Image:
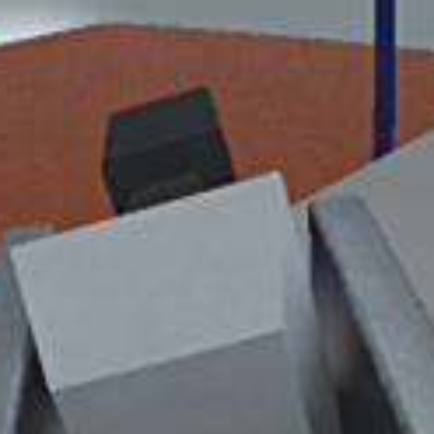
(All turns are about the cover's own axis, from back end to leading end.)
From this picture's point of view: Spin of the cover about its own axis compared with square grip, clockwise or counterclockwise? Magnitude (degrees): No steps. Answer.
Counterclockwise, 11°
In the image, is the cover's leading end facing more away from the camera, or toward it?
Away
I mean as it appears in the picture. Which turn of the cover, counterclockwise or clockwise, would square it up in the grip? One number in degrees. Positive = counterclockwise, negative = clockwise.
-11
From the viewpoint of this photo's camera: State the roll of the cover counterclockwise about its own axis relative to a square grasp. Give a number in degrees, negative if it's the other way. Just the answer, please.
+11
